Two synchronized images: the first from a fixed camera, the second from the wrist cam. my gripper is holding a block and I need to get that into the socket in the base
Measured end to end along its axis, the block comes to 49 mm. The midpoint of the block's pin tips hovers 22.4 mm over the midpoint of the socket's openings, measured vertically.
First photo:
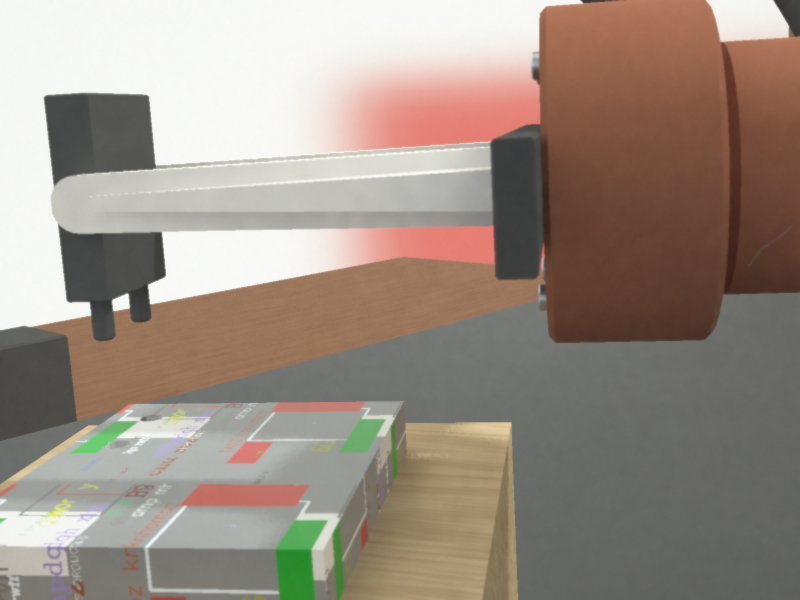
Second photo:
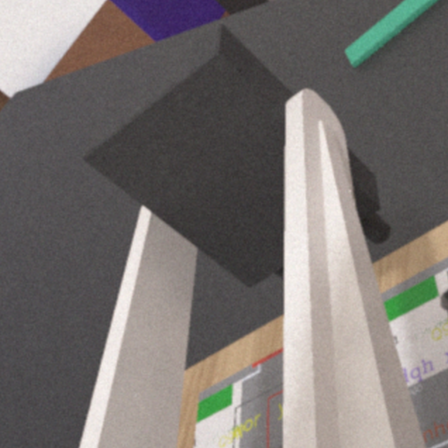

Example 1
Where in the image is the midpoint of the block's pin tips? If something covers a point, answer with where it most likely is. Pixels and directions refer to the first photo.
(123, 329)
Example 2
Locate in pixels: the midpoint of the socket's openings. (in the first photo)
(134, 430)
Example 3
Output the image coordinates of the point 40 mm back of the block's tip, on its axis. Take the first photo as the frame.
(104, 140)
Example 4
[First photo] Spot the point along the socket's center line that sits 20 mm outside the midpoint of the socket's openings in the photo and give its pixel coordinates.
(125, 340)
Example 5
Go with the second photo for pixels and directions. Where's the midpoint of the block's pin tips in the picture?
(342, 259)
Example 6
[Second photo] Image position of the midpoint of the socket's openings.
(410, 319)
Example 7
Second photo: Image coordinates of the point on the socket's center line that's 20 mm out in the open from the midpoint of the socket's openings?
(349, 266)
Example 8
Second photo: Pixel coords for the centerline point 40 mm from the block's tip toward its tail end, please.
(191, 127)
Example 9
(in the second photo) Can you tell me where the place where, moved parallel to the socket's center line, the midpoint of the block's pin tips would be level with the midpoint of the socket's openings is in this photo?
(410, 319)
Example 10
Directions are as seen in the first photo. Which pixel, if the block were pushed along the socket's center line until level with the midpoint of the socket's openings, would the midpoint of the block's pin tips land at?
(134, 430)
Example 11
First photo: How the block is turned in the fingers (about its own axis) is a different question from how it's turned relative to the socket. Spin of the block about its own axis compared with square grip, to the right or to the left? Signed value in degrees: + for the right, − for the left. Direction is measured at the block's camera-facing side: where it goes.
0
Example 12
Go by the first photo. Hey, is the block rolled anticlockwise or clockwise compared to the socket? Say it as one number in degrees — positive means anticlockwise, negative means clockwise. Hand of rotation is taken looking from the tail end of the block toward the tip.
0
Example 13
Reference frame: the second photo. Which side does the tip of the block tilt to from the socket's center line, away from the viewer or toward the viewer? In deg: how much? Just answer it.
0°
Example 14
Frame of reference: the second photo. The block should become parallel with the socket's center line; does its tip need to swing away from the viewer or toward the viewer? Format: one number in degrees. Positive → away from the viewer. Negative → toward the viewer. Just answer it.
0
